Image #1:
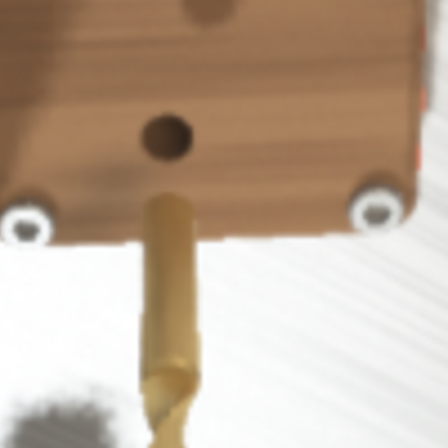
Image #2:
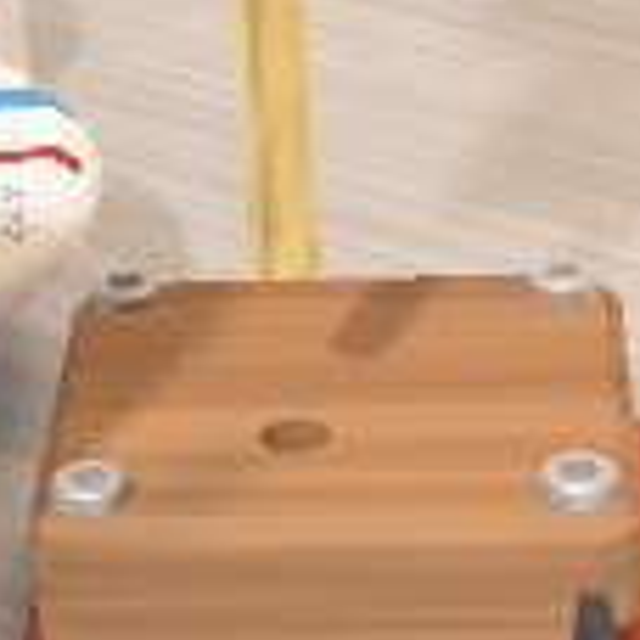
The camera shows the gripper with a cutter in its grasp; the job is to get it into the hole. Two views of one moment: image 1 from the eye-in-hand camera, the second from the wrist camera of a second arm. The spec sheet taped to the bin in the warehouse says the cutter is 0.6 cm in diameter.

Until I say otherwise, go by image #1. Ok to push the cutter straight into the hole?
Yes. It's lined up and straight, so slide it straight in.
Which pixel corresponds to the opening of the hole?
[167, 138]
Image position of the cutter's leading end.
[168, 213]
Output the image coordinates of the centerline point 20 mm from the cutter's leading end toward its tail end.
[169, 322]
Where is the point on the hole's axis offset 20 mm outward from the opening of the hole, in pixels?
[168, 233]
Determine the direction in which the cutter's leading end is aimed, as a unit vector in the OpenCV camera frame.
[-0.04, -0.55, 0.83]
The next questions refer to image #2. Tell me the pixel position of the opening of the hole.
[295, 434]
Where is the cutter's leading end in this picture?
[285, 272]
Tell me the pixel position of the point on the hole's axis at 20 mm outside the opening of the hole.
[283, 233]
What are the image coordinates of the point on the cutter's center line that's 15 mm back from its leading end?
[276, 115]
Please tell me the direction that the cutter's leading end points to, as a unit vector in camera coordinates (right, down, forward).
[0.09, 0.92, 0.39]
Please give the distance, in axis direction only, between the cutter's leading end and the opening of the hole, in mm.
16.2
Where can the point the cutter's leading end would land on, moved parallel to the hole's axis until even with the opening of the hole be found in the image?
[295, 433]
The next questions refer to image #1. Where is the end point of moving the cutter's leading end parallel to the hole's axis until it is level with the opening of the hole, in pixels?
[167, 138]
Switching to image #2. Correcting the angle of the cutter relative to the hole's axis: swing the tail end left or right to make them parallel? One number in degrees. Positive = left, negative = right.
0
